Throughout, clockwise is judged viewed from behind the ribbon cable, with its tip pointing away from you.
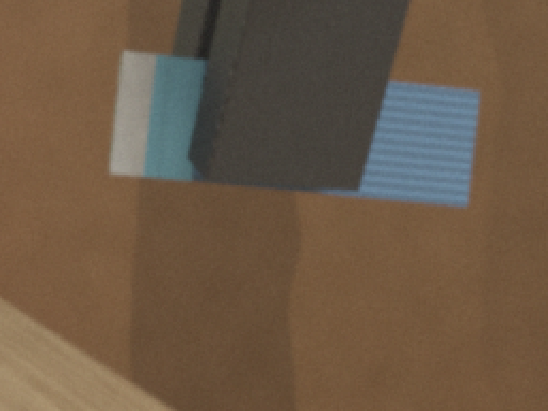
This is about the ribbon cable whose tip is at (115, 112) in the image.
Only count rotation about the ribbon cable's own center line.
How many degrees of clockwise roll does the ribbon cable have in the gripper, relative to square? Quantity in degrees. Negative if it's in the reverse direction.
+19
